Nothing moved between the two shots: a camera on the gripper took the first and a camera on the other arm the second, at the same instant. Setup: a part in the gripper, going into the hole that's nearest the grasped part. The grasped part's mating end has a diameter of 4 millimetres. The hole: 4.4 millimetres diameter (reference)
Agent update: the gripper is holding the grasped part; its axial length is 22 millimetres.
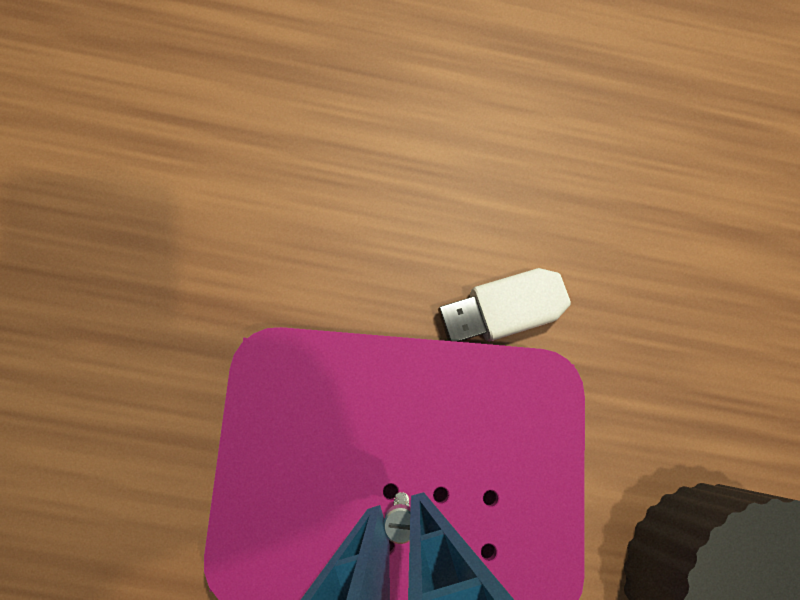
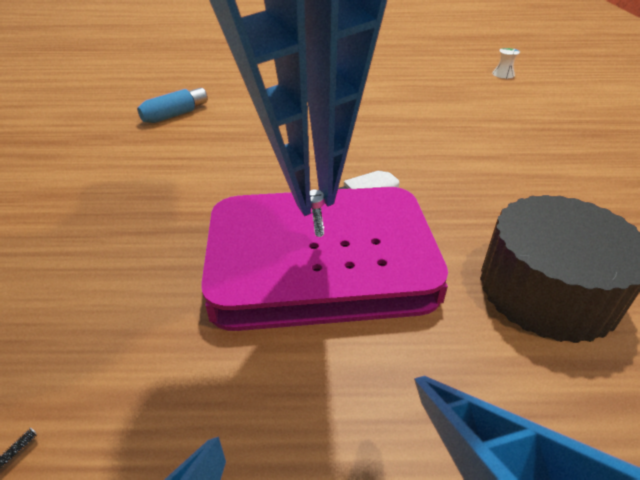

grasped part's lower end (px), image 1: [401, 499]
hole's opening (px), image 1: [390, 492]
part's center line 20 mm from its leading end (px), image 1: [400, 523]
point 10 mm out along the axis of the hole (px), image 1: [393, 498]
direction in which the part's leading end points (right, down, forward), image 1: [0.01, 0.10, 0.99]
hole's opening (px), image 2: [313, 245]
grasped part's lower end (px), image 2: [319, 234]
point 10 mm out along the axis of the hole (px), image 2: [313, 228]
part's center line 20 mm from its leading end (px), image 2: [315, 199]
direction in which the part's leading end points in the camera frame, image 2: [0.08, 0.68, 0.73]
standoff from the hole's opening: 7 mm
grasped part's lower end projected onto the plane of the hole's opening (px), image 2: [319, 246]
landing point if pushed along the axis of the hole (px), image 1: [399, 495]

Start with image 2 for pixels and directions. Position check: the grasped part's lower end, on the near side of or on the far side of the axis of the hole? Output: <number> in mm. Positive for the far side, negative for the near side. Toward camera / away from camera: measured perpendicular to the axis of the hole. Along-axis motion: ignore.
-1

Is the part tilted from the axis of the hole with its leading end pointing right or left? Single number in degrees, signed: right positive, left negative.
4

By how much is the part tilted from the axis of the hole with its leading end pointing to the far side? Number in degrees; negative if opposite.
6

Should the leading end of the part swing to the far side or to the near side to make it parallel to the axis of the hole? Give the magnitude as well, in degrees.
near side, 6°

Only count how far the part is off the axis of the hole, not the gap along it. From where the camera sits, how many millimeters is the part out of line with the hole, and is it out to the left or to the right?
2 mm, to the right

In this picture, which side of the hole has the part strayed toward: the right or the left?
It has strayed toward the right.
